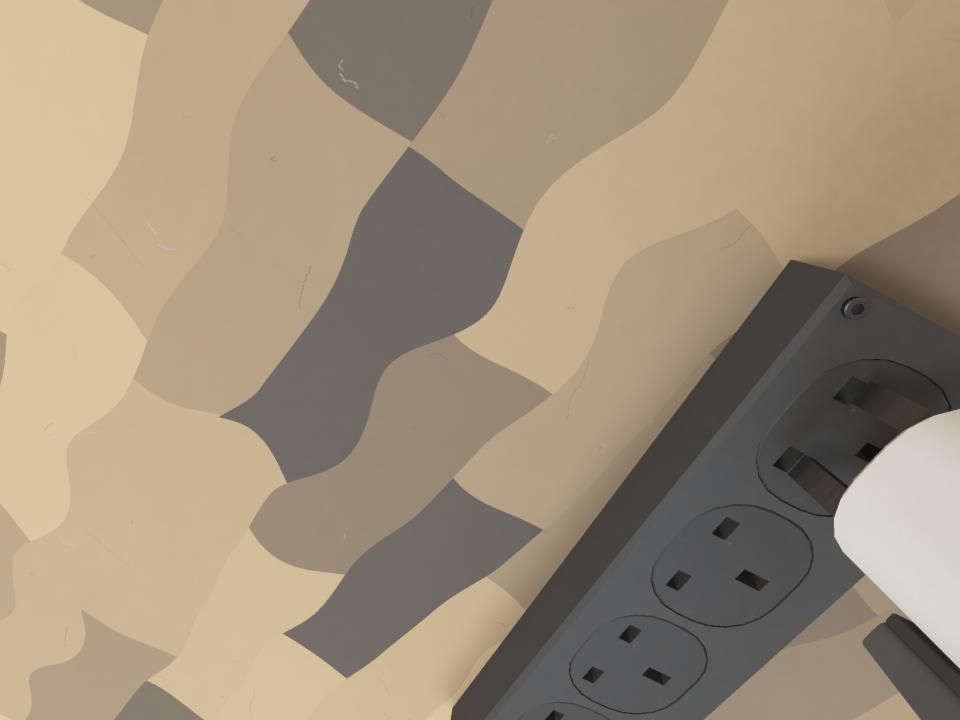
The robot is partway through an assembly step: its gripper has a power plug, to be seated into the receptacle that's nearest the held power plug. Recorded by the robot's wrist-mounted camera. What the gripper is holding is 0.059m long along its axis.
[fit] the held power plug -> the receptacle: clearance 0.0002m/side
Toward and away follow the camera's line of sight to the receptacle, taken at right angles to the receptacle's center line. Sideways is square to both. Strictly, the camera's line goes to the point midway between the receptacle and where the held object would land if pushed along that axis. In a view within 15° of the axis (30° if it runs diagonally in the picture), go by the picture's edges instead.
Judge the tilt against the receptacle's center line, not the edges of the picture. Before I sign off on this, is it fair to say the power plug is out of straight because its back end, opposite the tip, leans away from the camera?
Yes
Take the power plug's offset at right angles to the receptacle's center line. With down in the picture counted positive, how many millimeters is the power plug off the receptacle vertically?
-1.0 mm
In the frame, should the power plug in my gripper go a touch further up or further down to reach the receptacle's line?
down
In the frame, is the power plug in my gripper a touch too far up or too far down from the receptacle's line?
up
